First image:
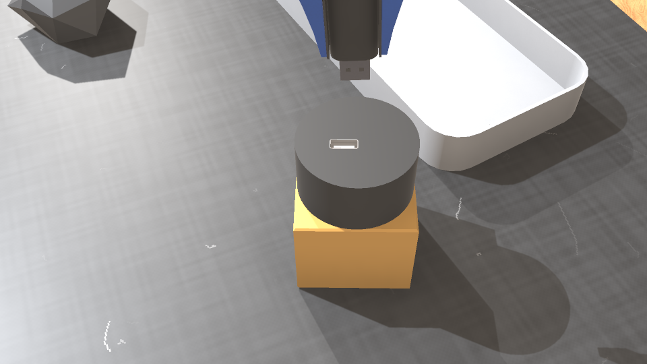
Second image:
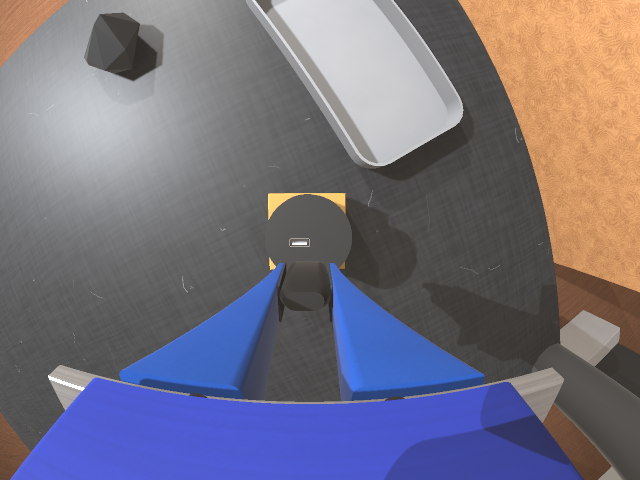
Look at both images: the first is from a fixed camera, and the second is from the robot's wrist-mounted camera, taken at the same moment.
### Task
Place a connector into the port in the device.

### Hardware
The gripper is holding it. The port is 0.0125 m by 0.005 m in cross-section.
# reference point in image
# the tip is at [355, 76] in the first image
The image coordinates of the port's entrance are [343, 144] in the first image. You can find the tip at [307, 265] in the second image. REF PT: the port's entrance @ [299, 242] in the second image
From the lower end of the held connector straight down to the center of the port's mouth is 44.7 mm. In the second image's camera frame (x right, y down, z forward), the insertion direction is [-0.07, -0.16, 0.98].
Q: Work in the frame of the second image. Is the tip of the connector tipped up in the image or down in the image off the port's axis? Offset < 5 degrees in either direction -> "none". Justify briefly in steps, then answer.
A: Tip at [307, 265]
50 mm back along its center line: [304, 298]
If it were straight, that would be at [312, 299]
The difference has a component of 1.2 px up in the image
At about 2.61 px/mm, that's 1.2 / 2.61 = 0.5 mm
Its back end leans asin(0.5 / 50) = 1° that way, so its tip points down in the image
Answer: none
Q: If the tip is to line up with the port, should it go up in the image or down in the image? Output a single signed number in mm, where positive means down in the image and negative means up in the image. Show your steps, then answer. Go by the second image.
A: Tip at [307, 265], port at [299, 242]
Gap along the axis ≈ 44.7 mm
Pushed straight in, it lands at [305, 249]
Its miss has a component of 6.7 px down in the image
Scale that way ≈ 1.49 px/mm
Offset = 6.7 / 1.49 = 4.5 mm
Answer: -4.5
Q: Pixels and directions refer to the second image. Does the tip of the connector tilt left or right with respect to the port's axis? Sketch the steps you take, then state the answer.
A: Tip at [307, 265]
50 mm back along its center line: [304, 298]
If it were straight, that would be at [312, 299]
The difference has a component of 7.3 px left
At about 2.8 px/mm, that's 7.3 / 2.8 = 2.6 mm
Its back end leans asin(2.6 / 50) = 3° that way, so its tip points right
Answer: Right
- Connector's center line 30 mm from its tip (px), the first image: [352, 15]
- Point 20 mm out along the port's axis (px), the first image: [344, 112]
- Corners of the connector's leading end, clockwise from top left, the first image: [340, 73], [369, 72], [370, 80], [340, 81]
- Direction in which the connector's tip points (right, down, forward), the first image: [0.06, 0.65, 0.76]
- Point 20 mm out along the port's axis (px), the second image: [299, 248]
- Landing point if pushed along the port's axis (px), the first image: [352, 151]
